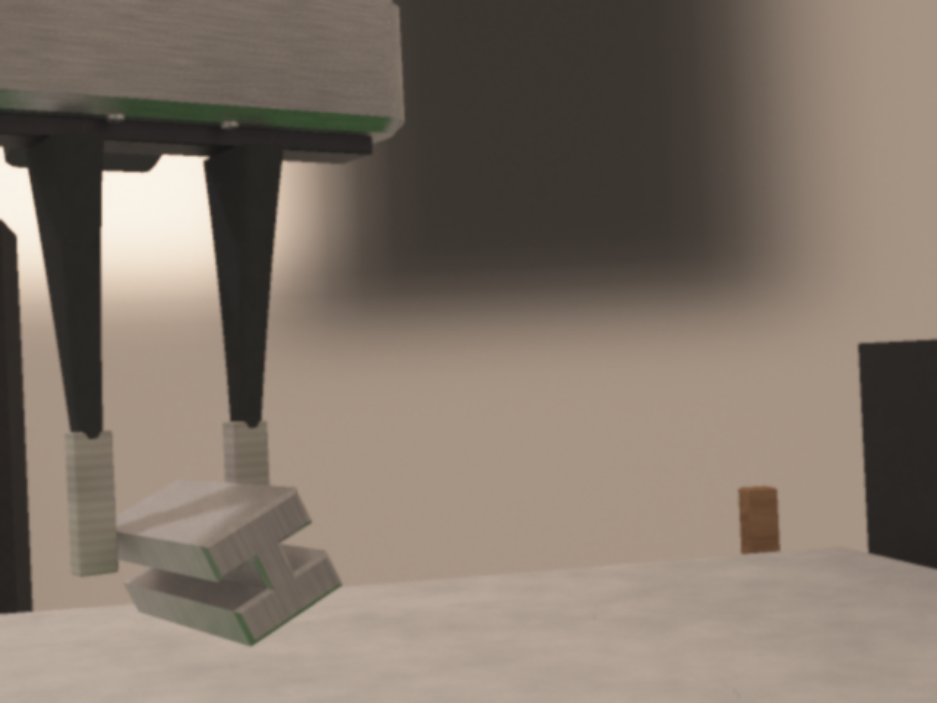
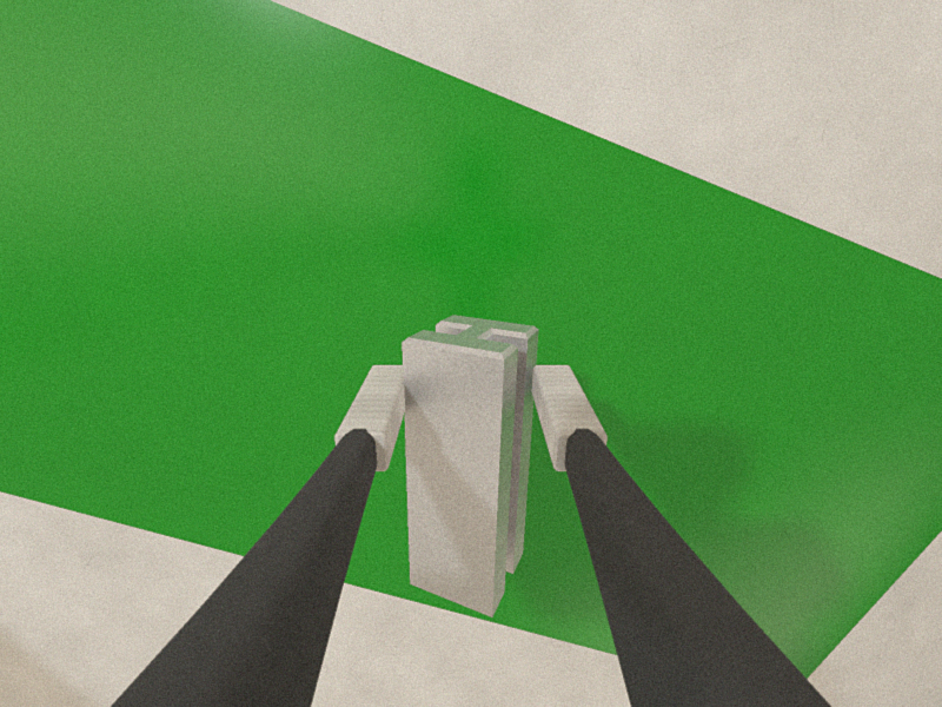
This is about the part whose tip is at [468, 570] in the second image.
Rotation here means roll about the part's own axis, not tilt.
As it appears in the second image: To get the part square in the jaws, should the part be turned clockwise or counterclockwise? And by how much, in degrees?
Counterclockwise, 25°

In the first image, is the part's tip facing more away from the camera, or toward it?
Toward
